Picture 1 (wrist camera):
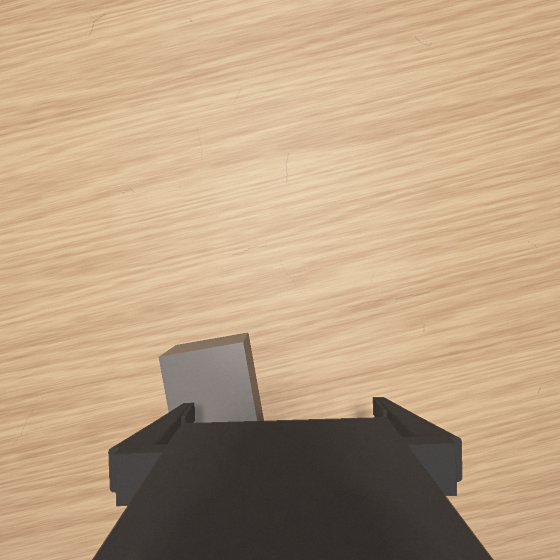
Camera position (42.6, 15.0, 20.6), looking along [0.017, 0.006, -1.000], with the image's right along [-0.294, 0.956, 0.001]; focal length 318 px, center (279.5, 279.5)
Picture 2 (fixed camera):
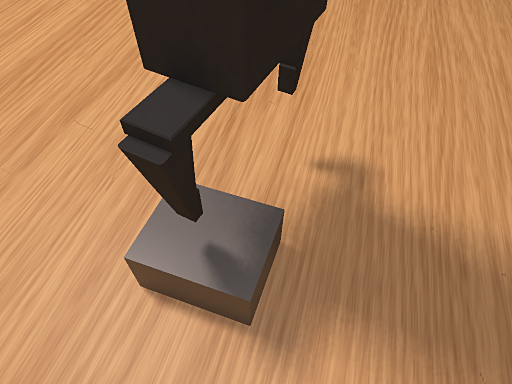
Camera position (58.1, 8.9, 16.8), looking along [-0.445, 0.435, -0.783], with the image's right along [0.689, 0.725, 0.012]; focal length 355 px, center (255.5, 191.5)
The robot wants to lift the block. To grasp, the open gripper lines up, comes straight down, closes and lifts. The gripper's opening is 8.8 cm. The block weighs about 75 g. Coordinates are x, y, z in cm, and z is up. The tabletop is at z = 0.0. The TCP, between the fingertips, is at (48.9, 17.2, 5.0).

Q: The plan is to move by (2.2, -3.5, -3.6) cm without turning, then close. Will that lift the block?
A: Yes

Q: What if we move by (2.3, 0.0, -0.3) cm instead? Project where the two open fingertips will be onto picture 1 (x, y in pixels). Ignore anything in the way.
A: (183, 450) and (357, 445)
